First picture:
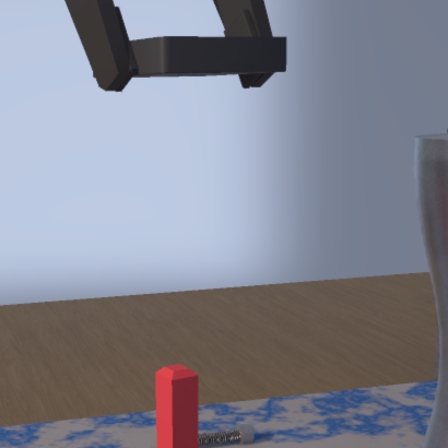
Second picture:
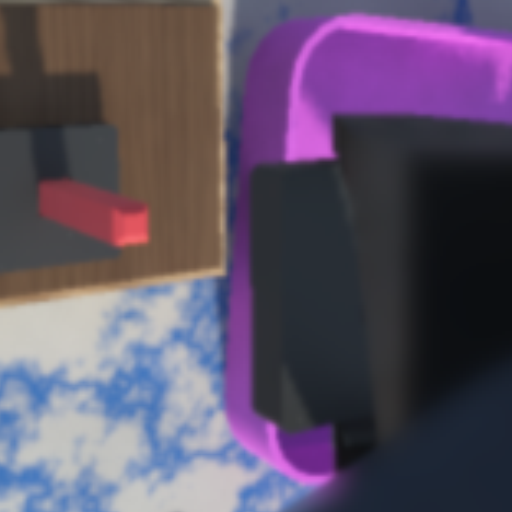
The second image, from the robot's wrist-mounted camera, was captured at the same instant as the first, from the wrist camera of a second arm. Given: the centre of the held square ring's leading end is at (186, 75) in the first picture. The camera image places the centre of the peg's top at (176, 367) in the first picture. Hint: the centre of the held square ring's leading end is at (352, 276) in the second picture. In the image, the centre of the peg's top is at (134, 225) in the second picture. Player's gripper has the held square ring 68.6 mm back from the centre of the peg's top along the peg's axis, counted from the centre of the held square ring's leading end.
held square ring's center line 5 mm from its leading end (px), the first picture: (186, 52)
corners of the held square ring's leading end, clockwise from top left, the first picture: (90, 78), (163, 73), (289, 71), (206, 76)
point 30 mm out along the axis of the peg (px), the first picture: (175, 244)
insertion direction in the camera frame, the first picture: [0.03, 0.97, 0.22]
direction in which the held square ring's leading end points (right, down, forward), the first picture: [0.03, 0.97, 0.22]
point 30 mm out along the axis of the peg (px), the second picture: (210, 252)
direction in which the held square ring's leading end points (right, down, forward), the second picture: [-0.49, -0.12, 0.86]
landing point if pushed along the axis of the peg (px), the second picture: (133, 206)
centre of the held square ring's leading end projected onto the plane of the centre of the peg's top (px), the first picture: (189, 364)
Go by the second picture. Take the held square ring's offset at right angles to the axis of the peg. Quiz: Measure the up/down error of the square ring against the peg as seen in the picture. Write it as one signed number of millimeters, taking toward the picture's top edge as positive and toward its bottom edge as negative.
+3.4 mm
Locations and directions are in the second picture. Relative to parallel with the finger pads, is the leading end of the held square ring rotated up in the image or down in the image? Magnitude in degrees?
Can't tell exactly from this view: probably between 37° up and 30° down. A closer look or another angle would help.
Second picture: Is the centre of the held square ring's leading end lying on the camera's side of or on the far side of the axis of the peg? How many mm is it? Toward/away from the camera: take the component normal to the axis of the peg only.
1.6 mm to the camera's side
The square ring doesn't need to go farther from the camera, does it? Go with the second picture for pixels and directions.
Yes, it does.
